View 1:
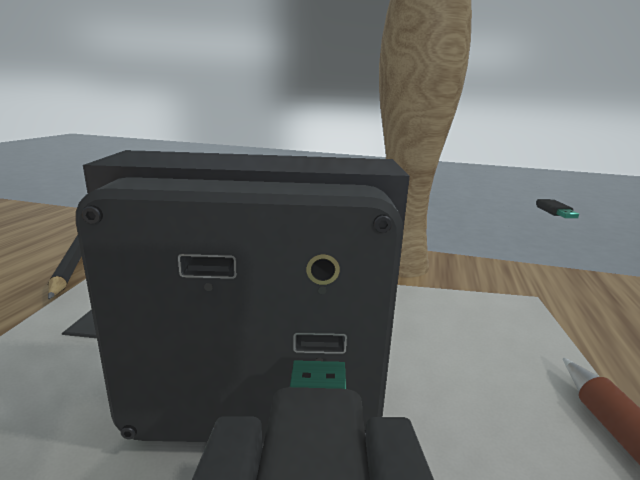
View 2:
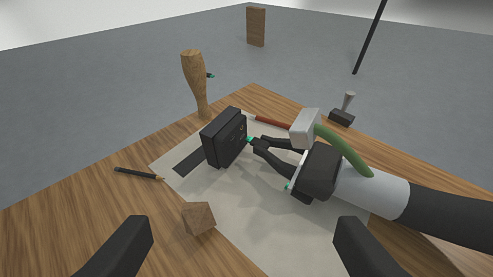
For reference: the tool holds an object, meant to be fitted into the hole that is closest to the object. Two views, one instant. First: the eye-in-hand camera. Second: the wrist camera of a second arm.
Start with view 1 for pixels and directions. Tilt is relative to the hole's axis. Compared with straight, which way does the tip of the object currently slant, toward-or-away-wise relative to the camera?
Away from the camera
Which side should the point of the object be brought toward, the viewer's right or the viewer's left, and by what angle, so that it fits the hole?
The viewer's left, 2.1°
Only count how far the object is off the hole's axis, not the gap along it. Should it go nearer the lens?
Yes
